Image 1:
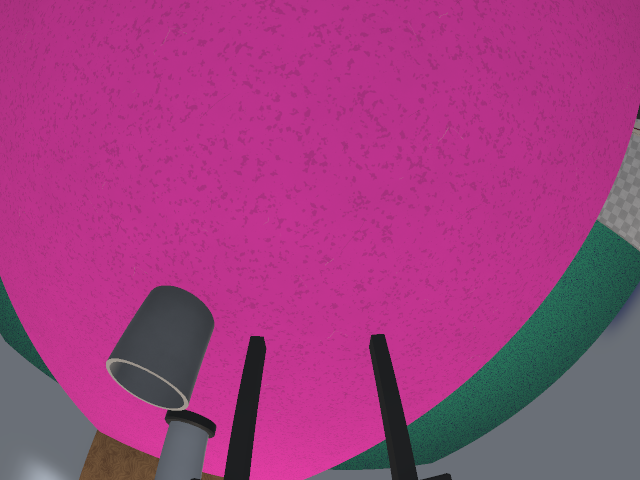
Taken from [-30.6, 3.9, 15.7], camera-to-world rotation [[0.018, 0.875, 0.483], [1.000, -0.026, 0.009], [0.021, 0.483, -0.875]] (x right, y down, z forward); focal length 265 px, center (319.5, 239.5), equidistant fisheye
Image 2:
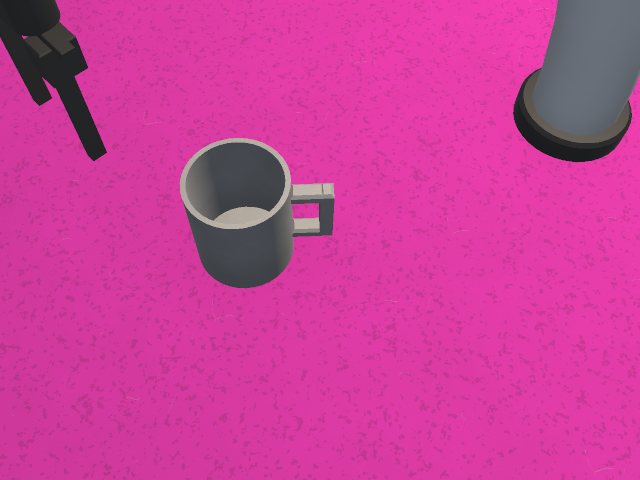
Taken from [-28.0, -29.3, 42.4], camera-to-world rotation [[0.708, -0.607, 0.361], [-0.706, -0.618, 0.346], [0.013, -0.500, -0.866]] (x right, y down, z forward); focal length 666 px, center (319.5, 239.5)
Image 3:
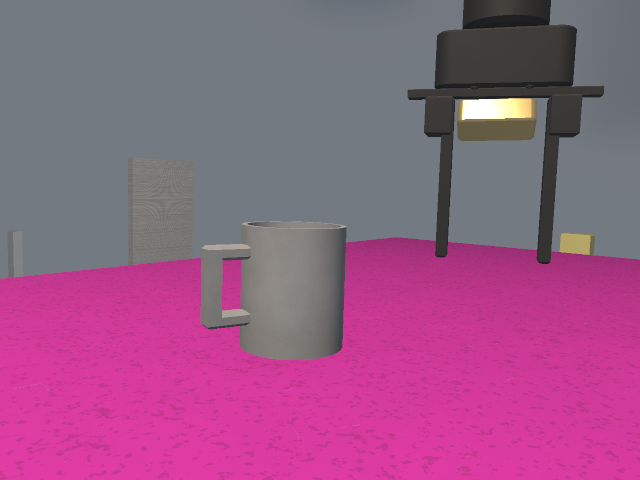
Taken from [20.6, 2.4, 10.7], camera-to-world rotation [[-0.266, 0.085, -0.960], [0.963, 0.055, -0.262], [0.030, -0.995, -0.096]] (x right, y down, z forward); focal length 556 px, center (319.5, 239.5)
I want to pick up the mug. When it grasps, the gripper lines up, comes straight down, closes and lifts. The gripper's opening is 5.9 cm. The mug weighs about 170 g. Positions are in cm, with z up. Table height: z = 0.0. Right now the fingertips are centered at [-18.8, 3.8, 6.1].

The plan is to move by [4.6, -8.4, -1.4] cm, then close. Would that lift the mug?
Yes

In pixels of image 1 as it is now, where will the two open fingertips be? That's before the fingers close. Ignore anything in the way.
[175, 357] and [244, 365]

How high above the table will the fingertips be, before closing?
4.7 cm
